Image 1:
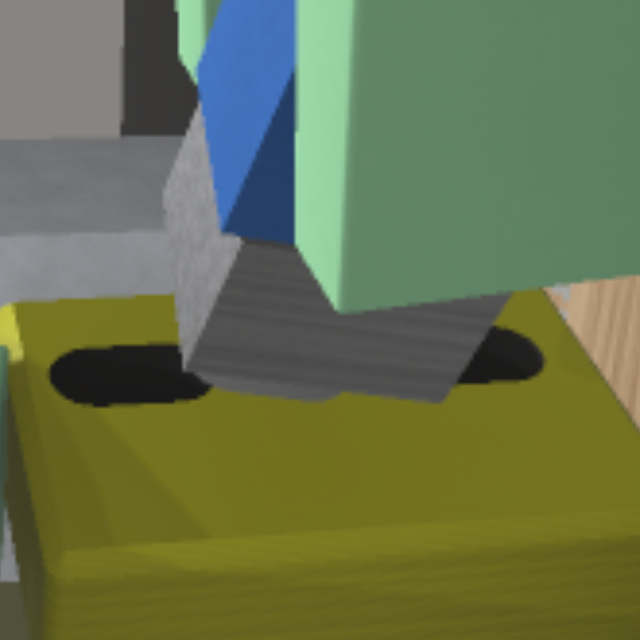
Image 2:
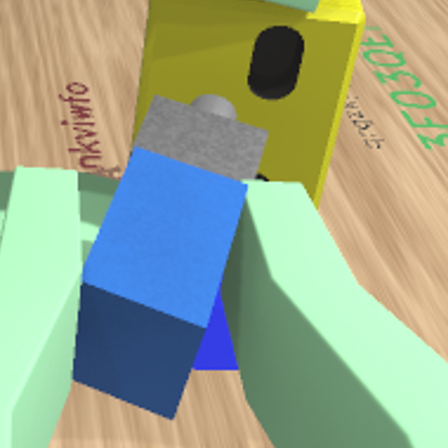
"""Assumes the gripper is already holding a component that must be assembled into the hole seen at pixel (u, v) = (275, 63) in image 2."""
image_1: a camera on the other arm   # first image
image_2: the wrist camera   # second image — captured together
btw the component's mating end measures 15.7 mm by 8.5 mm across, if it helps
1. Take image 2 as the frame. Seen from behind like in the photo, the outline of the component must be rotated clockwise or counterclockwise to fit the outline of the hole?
counterclockwise

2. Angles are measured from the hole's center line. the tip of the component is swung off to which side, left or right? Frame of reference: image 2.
right

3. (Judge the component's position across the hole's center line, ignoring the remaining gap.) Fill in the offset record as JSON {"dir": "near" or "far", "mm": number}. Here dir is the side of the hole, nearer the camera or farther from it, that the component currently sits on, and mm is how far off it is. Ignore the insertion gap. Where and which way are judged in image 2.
{"dir": "far", "mm": 6.4}

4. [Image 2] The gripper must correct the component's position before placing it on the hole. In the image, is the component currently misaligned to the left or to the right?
To the left

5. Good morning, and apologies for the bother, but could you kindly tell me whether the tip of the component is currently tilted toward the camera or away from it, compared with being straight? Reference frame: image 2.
Toward
